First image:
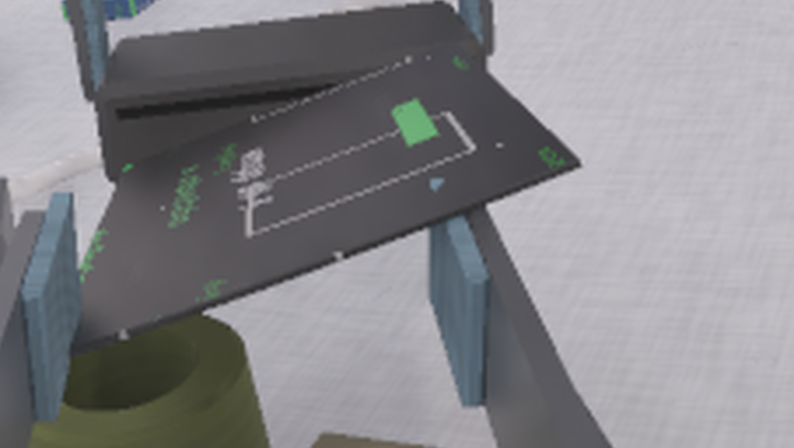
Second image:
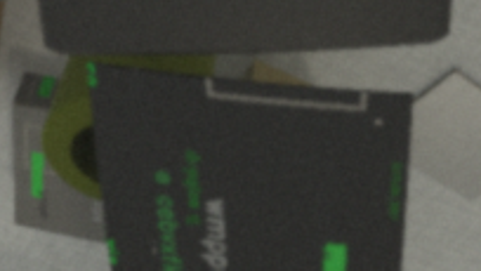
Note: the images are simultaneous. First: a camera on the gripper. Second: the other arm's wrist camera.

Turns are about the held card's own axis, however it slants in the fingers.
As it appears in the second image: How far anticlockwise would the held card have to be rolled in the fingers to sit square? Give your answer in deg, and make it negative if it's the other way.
19

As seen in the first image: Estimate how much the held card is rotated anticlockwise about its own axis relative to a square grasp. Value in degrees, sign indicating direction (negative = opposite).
19

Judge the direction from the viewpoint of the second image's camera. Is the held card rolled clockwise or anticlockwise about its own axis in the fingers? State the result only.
clockwise
